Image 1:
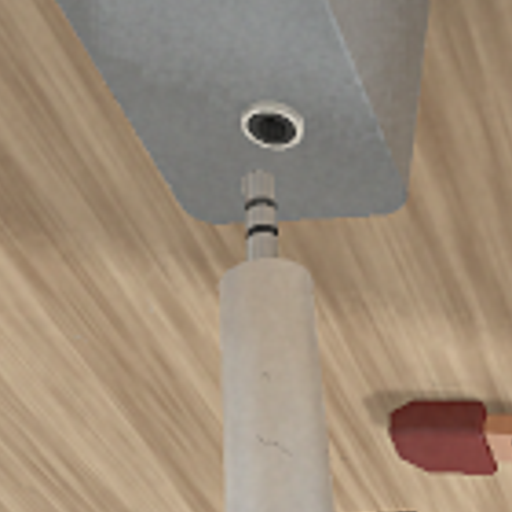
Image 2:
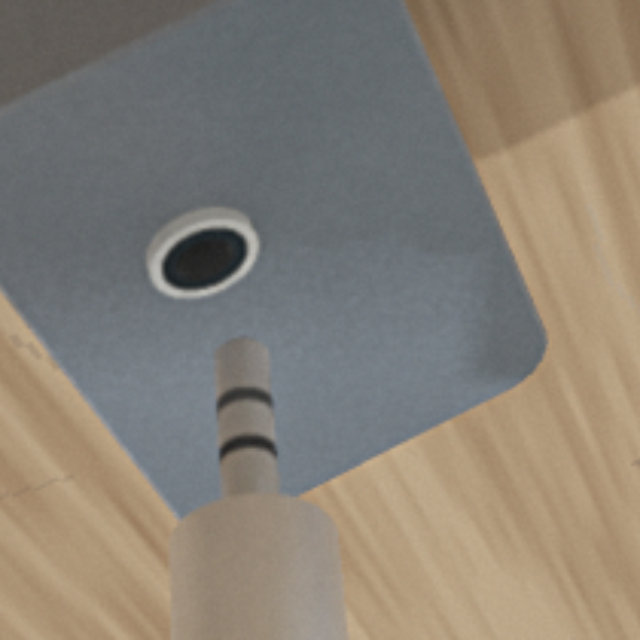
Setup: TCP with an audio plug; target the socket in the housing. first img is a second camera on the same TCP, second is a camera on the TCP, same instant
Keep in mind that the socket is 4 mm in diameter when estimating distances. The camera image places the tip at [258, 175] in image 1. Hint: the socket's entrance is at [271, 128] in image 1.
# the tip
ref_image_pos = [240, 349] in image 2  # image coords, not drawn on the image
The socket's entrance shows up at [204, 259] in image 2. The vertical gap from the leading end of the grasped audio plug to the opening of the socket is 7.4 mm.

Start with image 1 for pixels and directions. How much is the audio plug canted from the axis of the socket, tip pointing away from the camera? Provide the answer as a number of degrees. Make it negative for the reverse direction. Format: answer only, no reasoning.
2
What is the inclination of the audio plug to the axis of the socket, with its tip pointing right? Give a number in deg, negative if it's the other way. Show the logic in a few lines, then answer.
Tip at [258, 175]
30 mm back along its center line: [275, 436]
If it were straight, that would be at [197, 432]
The difference has a component of 76.8 px right
At about 10.49 px/mm, that's 76.8 / 10.49 = 7.3 mm
Its tail end leans asin(7.3 / 30) = 14° that way, so its tip points left
Answer: -14
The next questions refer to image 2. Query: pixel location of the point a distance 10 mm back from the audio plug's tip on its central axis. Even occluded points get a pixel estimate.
[249, 483]
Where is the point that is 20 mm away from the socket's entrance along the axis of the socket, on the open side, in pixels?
[301, 507]
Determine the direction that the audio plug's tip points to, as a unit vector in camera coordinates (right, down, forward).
[-0.08, -0.64, 0.76]
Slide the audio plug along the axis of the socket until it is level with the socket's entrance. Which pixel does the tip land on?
[207, 263]
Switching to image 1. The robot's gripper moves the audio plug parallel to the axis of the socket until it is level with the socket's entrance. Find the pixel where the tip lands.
[270, 125]
